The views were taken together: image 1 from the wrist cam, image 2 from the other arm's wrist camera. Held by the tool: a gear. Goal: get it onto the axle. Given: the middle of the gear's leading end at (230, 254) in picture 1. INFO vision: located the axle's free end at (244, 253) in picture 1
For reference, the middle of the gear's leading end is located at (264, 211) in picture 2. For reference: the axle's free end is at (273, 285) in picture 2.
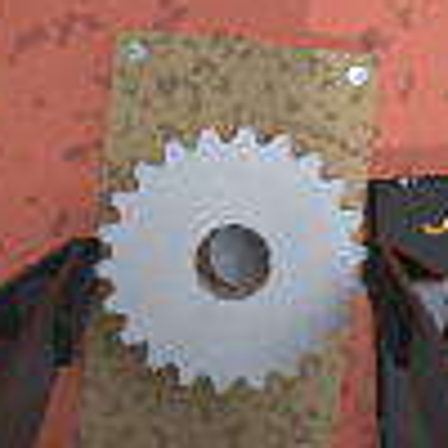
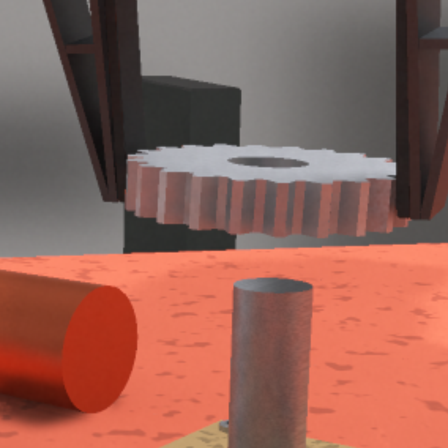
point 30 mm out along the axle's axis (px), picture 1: (250, 284)
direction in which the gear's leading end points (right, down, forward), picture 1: [-0.06, -0.02, 1.00]
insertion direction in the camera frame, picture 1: [-0.01, -0.01, 1.00]
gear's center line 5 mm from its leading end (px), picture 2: (266, 183)
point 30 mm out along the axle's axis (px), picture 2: (280, 113)
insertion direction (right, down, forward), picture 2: [0.02, 0.98, 0.22]
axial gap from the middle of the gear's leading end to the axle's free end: 13 mm
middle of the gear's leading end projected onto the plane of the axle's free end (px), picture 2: (261, 281)
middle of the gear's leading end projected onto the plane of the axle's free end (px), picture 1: (228, 243)
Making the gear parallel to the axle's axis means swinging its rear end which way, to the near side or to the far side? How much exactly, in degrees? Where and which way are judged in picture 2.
far side, 1 degree
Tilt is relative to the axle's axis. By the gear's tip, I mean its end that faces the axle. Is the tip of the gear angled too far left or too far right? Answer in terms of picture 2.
Too far left
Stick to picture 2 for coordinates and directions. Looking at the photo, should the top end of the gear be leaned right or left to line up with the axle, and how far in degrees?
Left, 2°
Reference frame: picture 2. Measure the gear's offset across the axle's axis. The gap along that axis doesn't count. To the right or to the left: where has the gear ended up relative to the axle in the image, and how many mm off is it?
To the left, 2 mm
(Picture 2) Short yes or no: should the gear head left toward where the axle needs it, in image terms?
No
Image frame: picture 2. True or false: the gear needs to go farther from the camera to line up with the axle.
False
